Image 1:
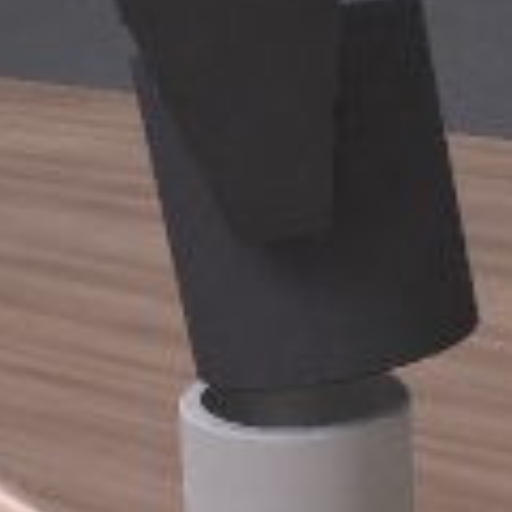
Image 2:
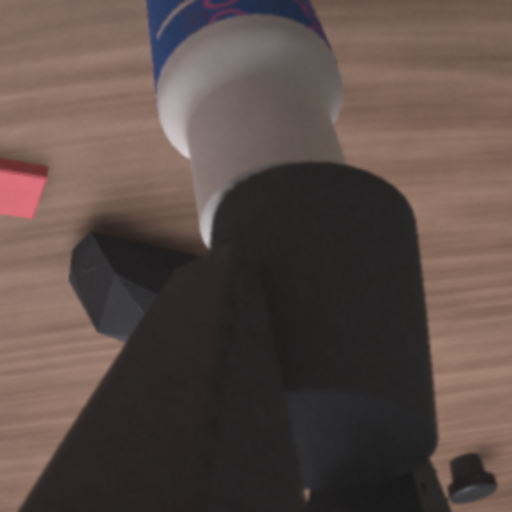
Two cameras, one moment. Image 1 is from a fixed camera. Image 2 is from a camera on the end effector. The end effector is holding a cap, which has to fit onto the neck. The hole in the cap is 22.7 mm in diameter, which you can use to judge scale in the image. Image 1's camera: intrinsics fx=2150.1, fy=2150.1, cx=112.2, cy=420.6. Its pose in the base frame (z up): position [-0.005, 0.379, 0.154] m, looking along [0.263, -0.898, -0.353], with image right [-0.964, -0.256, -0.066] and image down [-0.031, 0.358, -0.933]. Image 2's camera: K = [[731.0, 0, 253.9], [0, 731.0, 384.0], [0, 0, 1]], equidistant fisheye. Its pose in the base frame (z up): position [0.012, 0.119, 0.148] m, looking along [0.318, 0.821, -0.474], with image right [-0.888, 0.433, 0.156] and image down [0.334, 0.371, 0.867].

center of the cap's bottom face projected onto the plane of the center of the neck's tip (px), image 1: x=338, y=393

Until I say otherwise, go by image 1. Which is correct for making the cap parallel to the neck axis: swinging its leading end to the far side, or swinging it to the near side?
far side
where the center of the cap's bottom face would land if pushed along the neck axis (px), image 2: x=307, y=207
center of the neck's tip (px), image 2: x=281, y=221
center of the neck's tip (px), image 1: x=294, y=394
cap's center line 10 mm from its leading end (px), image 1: x=316, y=244
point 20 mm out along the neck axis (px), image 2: x=310, y=346
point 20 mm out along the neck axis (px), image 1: x=286, y=188
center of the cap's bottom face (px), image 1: x=337, y=348
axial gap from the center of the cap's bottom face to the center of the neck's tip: 4.5 mm

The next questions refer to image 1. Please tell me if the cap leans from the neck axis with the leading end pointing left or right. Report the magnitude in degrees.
right, 9°

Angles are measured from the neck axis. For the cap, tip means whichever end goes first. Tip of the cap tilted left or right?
Right
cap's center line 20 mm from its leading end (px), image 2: x=315, y=366
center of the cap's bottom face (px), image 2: x=313, y=232
